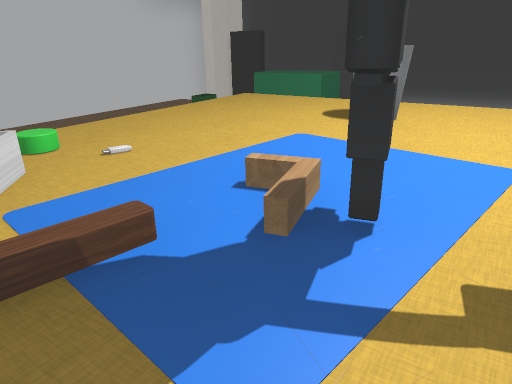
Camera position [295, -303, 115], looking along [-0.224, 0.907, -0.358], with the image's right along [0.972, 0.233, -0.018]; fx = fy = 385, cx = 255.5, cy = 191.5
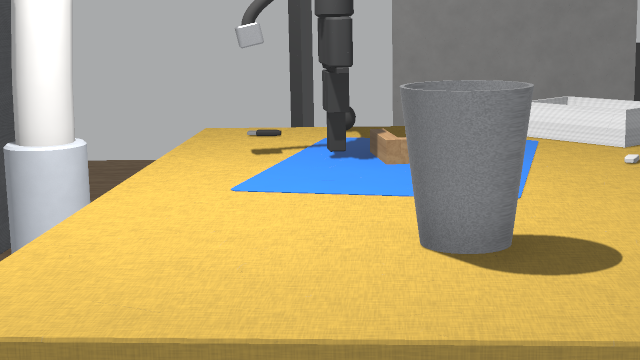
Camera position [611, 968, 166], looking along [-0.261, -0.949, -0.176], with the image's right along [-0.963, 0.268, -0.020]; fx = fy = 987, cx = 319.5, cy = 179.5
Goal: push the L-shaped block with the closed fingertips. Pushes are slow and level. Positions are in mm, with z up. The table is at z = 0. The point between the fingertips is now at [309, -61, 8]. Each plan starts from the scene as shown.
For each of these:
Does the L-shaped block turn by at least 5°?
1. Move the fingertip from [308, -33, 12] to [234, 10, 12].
Yes.
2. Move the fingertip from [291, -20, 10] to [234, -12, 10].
Yes.
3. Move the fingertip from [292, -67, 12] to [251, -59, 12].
Yes.
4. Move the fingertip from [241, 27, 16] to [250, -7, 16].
No.
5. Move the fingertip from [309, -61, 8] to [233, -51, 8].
Yes.
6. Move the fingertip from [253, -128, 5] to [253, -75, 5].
No.
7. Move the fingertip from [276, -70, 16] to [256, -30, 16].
Yes.
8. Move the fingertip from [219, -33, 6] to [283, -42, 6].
Yes.
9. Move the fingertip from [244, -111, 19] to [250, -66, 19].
No.
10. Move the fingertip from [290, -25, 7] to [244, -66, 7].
Yes.
